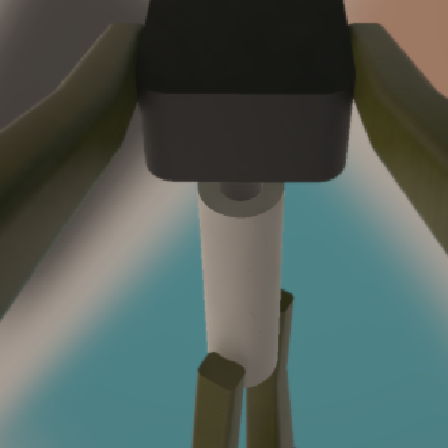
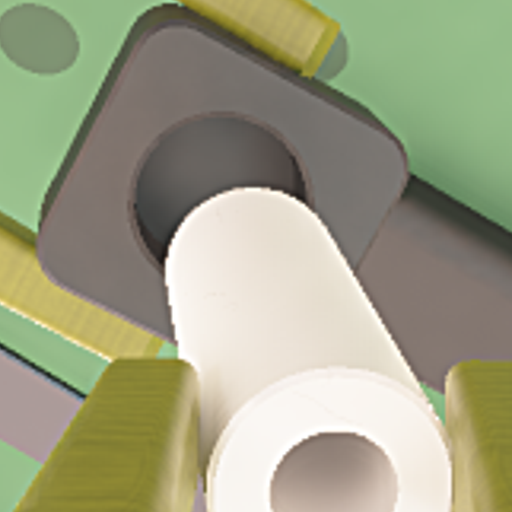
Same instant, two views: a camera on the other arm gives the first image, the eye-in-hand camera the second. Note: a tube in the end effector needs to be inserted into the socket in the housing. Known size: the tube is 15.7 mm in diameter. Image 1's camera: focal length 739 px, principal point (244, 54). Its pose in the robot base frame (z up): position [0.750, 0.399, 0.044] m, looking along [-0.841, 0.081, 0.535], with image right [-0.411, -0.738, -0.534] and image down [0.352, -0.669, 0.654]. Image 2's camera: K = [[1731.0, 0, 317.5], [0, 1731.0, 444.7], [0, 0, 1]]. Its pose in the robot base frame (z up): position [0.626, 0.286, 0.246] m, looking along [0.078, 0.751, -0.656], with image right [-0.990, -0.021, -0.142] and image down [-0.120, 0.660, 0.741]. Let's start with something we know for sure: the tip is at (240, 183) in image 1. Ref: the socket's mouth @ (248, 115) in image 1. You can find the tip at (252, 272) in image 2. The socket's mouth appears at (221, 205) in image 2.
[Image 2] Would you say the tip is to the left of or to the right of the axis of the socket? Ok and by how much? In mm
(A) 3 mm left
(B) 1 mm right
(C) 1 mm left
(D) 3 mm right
B

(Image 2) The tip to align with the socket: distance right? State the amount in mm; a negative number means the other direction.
-1

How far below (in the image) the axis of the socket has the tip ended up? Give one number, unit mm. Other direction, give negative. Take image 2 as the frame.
+3
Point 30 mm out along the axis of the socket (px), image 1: (248, 235)
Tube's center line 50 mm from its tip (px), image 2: (320, 455)
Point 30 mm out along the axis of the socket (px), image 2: (246, 276)
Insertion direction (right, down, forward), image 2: [-0.12, -0.33, 0.94]
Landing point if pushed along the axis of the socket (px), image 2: (236, 229)
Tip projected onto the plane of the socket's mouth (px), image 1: (239, 105)
